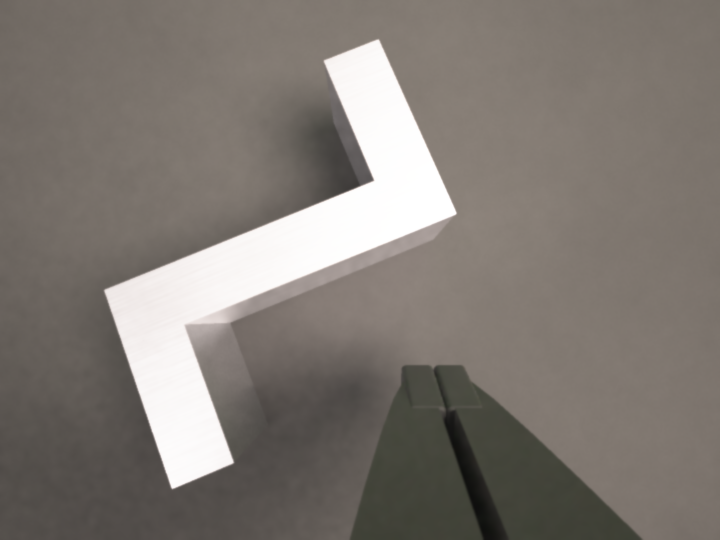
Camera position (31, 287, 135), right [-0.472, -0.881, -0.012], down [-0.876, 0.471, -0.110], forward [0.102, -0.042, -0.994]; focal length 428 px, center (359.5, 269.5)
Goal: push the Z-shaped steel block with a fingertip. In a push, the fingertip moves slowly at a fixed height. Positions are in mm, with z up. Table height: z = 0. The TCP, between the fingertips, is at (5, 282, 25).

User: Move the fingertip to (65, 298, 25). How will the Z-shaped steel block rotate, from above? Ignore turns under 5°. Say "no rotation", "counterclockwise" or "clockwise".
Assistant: counterclockwise
